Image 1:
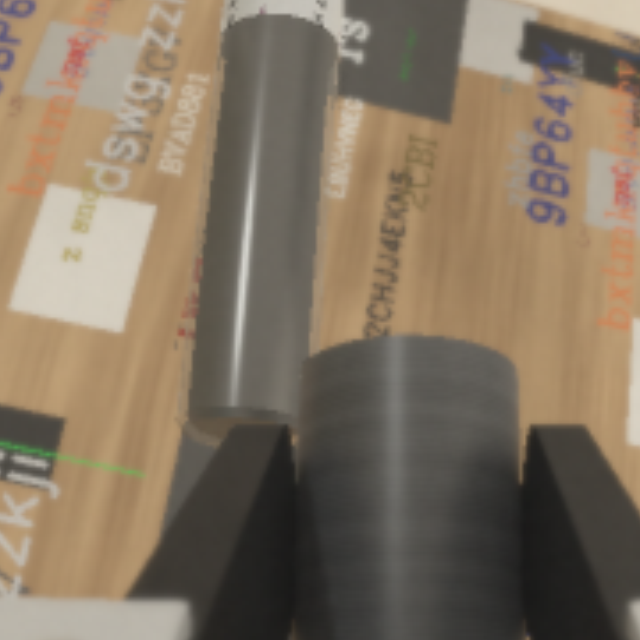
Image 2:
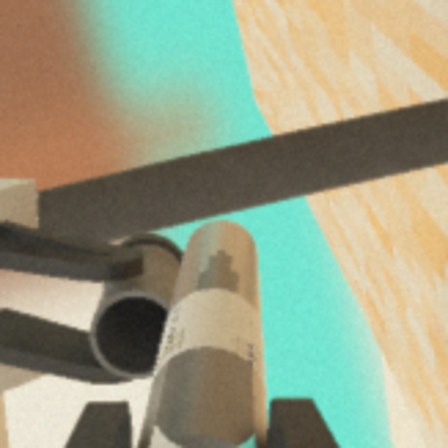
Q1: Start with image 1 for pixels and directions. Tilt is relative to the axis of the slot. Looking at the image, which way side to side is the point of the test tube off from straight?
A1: Left

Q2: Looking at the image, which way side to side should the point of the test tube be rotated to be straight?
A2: Right

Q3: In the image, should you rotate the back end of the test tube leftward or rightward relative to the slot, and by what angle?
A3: Leftward, 2°

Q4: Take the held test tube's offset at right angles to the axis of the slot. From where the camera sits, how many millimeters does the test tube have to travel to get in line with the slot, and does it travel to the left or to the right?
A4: 16 mm, to the right

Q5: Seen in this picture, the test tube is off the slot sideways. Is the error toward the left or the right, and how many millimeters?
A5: Toward the left, 16 mm

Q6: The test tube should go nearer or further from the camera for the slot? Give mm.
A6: Nearer, 20 mm.

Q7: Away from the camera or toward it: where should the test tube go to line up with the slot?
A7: Toward it

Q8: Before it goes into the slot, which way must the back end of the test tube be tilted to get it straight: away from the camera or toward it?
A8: The back end must be tilted 3° away from the camera.

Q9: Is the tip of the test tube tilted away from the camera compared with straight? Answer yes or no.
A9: yes
